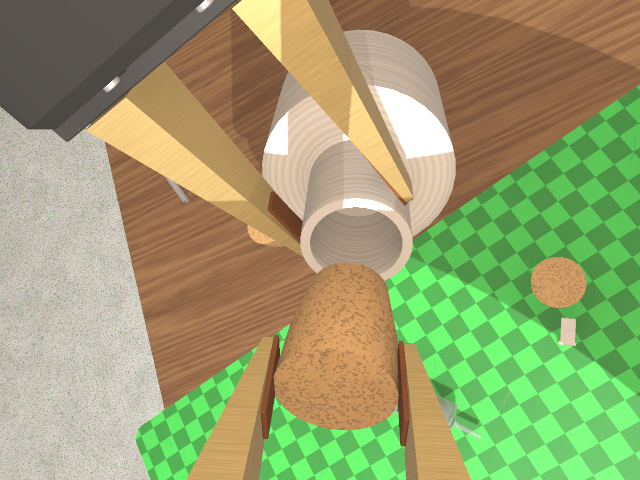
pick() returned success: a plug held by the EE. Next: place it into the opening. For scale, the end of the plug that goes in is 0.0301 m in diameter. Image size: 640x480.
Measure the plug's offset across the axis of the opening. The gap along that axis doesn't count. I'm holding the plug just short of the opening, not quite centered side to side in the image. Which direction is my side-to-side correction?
Rightward.

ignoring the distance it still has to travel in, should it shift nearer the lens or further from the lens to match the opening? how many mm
nearer the lens, 2 mm

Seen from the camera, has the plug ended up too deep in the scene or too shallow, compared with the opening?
Too deep

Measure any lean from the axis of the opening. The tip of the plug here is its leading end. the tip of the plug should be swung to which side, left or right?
left

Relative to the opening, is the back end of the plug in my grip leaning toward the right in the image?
No

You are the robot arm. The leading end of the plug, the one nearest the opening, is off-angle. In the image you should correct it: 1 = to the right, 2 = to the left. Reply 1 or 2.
2
